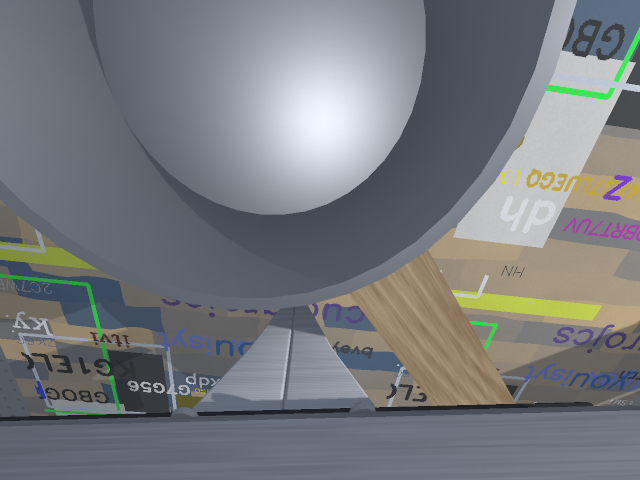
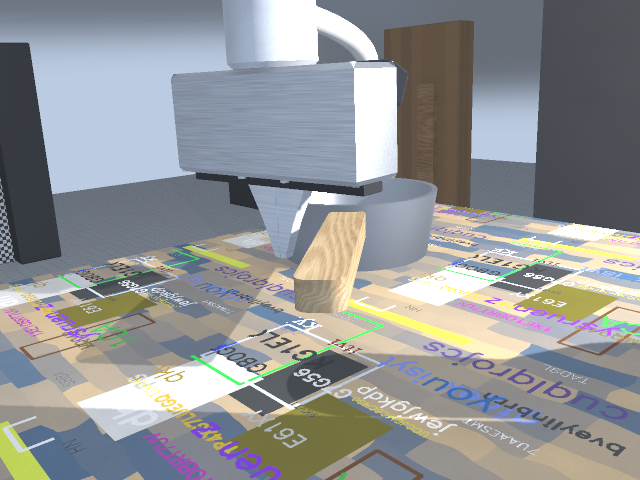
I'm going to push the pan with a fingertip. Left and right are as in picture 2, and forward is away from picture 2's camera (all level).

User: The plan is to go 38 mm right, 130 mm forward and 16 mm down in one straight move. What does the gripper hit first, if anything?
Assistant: The pan
